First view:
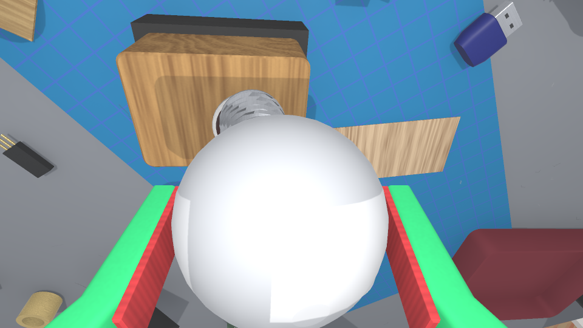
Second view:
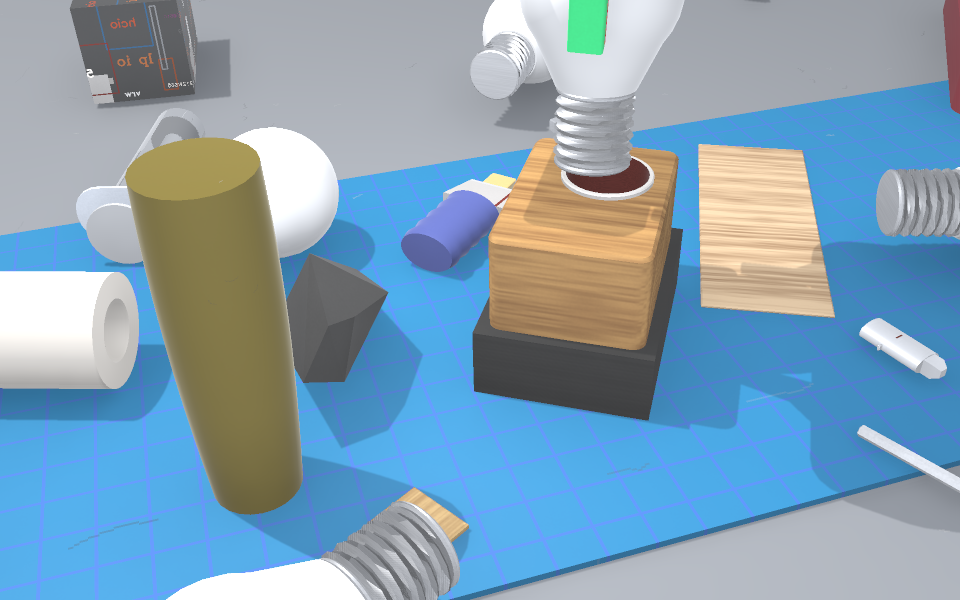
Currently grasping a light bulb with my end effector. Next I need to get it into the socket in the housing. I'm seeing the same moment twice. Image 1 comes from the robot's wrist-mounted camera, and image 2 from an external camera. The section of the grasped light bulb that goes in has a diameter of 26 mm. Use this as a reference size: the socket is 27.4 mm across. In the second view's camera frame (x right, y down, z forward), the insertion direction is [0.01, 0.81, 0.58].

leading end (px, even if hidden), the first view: (251, 118)
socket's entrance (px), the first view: (249, 128)
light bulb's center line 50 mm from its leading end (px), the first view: (276, 199)
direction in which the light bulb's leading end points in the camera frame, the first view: [-0.24, -0.56, 0.79]
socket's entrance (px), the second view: (607, 172)
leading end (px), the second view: (591, 163)
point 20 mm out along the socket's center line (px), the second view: (611, 117)
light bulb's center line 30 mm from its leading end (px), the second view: (596, 73)
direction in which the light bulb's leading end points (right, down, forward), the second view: [-0.01, 0.88, 0.47]
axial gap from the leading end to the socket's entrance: 2.2 mm
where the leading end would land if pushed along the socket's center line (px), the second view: (591, 169)
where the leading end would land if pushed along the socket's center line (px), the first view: (251, 116)
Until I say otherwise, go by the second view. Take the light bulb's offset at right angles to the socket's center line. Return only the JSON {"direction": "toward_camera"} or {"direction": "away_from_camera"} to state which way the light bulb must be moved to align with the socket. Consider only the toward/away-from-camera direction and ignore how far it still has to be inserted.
{"direction": "toward_camera"}
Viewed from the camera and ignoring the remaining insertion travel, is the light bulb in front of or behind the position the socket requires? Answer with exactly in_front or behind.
behind
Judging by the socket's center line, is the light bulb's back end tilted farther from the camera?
yes
